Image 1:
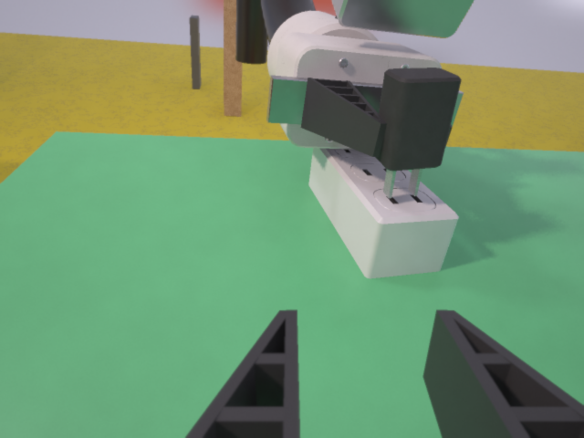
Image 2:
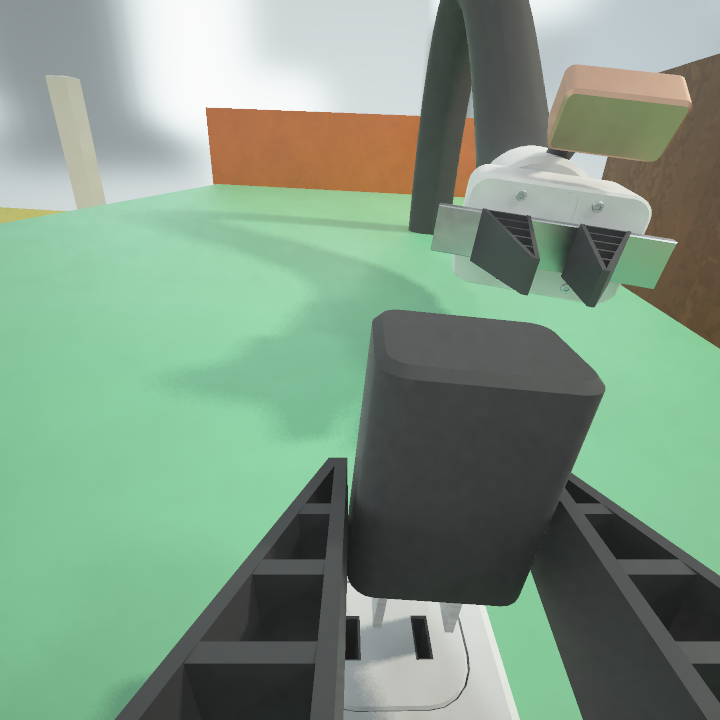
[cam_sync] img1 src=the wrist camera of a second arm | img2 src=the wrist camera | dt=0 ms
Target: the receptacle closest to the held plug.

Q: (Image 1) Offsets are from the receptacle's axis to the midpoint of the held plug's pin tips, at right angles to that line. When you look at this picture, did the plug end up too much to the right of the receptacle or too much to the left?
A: left
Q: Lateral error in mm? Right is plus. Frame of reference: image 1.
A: -2.6 mm
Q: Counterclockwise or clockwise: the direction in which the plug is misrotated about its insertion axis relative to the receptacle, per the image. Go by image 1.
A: clockwise
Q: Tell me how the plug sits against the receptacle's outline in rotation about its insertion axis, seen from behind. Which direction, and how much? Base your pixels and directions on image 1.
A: Clockwise, 2 degrees
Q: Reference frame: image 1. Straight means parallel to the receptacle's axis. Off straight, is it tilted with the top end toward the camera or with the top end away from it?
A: Top toward
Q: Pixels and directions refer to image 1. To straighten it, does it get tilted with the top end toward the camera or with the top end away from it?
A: Top away
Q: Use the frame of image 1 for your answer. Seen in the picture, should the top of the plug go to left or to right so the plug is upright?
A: right
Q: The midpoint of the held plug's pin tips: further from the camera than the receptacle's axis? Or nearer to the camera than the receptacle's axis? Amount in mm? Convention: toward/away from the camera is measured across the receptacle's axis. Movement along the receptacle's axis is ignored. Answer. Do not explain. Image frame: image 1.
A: nearer, 3.8 mm
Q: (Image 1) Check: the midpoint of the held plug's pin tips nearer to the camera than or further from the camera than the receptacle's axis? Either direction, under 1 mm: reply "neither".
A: nearer
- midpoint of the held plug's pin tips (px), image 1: (399, 194)
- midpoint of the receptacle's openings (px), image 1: (404, 199)
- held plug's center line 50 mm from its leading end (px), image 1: (420, 85)
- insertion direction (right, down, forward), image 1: [-0.08, 0.85, 0.52]
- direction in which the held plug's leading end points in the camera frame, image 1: [-0.02, 0.85, 0.53]
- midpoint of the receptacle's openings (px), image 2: (386, 636)
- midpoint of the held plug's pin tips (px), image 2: (410, 614)
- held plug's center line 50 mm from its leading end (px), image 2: (471, 373)
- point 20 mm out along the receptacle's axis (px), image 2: (395, 561)
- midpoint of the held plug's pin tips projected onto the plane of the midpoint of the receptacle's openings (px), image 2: (408, 627)
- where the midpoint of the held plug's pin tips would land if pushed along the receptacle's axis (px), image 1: (398, 201)
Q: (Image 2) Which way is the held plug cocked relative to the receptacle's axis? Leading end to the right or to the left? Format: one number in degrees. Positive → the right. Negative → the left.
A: -4
